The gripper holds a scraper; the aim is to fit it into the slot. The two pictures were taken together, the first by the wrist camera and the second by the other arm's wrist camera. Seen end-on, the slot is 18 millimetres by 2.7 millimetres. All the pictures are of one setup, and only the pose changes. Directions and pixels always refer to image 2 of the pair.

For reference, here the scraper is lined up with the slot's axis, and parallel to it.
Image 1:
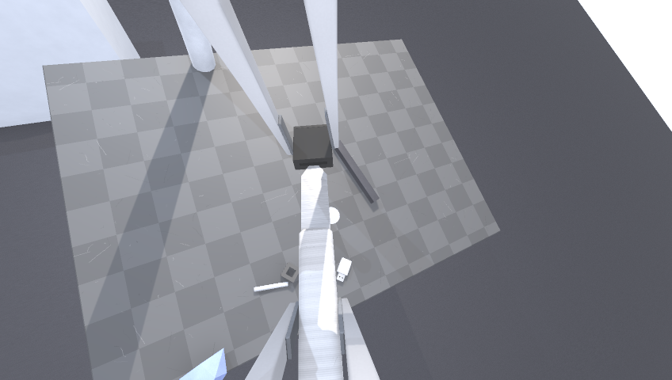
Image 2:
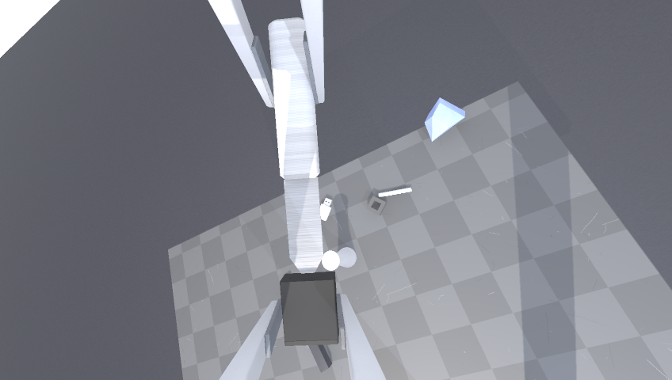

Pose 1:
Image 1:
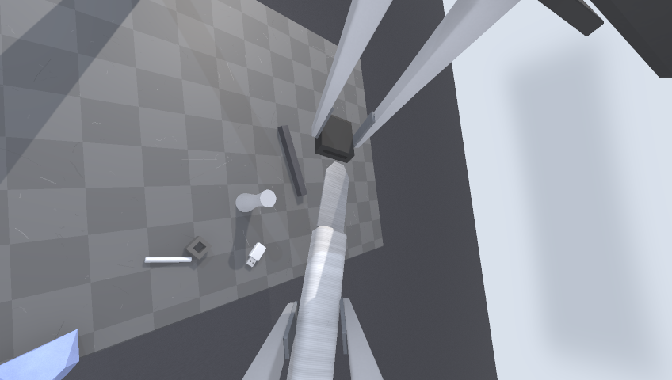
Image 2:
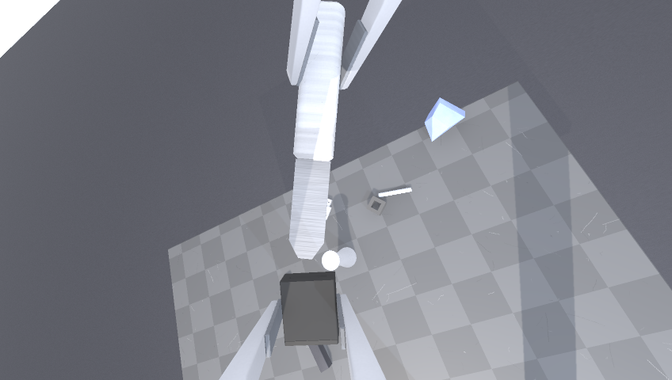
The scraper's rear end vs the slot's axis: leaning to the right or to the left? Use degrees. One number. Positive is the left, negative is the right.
-9
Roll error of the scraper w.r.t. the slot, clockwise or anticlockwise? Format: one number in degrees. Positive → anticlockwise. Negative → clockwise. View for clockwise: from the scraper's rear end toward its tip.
0
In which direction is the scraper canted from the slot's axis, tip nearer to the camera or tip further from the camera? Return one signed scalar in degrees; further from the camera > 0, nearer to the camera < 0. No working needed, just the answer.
-2
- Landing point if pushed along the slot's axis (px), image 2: (306, 280)
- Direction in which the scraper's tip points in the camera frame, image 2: [-0.08, 1.00, 0.00]
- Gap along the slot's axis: 10 mm

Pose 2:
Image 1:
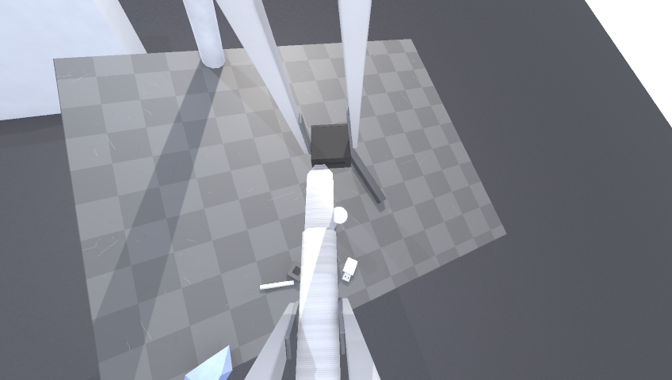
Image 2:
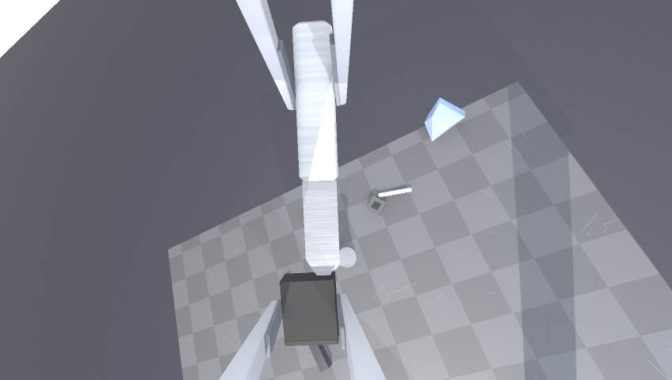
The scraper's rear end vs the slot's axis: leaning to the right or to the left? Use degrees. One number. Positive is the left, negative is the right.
-2
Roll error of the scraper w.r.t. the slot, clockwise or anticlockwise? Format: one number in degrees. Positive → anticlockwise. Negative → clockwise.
0
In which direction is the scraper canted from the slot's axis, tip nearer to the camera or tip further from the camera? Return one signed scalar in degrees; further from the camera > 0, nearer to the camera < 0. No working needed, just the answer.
0
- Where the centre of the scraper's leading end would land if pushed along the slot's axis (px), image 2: (323, 275)
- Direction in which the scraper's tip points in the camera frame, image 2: [0.04, 1.00, 0.05]
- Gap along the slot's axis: 0 mm

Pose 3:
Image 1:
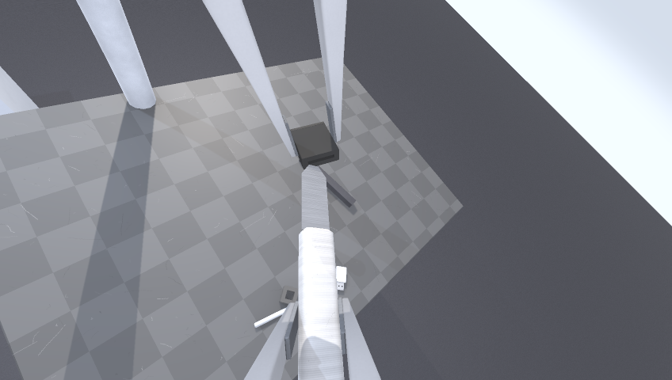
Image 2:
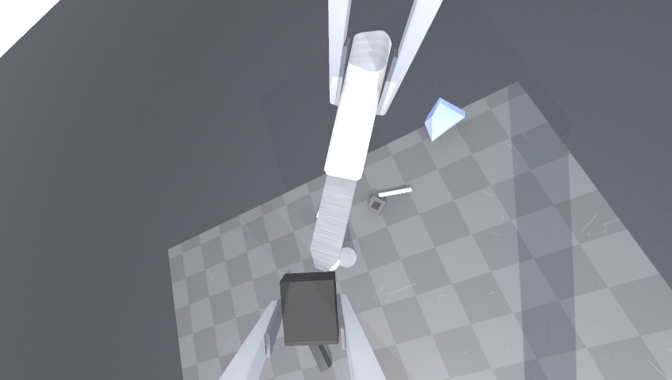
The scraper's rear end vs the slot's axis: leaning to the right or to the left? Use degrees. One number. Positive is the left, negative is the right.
-17
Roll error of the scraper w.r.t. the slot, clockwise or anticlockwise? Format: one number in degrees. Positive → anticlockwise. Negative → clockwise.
-25
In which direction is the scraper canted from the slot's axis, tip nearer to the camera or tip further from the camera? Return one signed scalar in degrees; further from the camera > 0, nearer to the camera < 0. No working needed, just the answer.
-1
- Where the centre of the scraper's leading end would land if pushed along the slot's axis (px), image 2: (321, 275)
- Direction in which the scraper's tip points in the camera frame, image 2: [-0.22, 0.98, -0.01]
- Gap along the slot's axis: 3 mm

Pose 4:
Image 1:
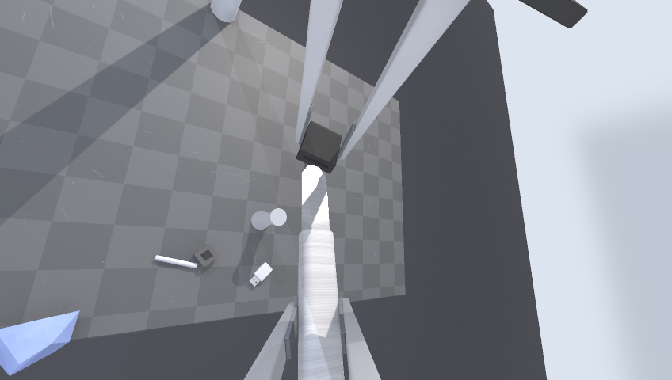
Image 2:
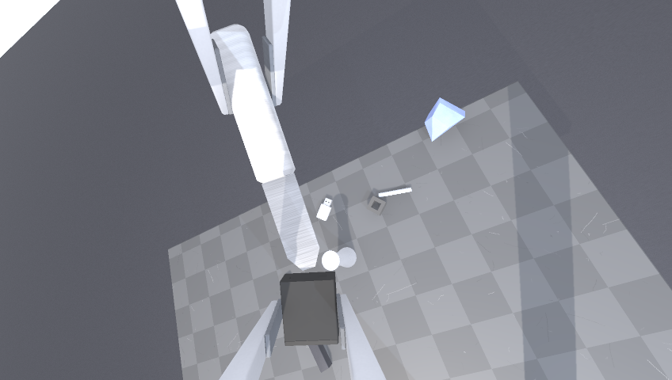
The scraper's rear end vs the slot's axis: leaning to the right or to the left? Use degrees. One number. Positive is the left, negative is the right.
+14
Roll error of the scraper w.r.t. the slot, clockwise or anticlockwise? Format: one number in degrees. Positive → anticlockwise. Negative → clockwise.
+2
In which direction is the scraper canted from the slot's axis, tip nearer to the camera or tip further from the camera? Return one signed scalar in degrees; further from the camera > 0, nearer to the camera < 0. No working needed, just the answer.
-3
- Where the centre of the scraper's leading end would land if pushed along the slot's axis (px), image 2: (309, 276)
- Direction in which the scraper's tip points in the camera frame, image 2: [0.32, 0.95, 0.04]
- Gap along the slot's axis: 4 mm
